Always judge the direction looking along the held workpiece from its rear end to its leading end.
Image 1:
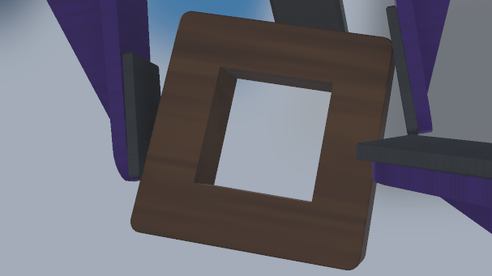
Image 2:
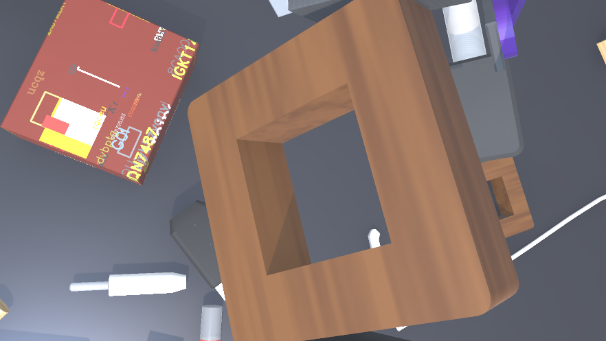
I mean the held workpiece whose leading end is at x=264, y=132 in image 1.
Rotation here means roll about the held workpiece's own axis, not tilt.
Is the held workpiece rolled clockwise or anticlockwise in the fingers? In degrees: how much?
Anticlockwise, 18°
